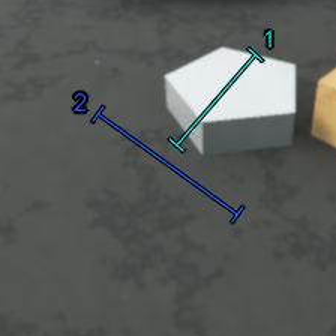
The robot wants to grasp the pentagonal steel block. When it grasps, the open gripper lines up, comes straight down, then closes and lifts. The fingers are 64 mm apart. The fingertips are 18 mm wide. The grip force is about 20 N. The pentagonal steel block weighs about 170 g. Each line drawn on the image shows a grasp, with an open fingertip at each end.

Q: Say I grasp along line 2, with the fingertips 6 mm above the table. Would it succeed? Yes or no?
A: No
